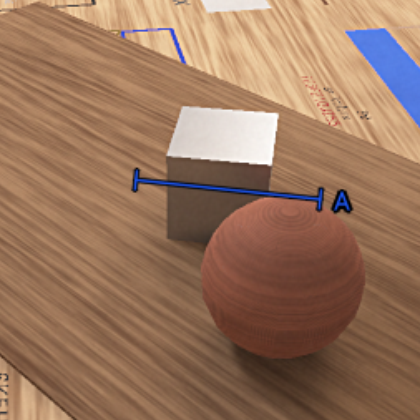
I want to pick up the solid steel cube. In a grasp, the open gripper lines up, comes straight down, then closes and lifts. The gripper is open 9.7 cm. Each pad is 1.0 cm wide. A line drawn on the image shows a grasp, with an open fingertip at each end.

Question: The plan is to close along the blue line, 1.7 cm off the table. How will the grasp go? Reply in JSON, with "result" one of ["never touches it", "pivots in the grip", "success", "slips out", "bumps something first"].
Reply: {"result": "success"}
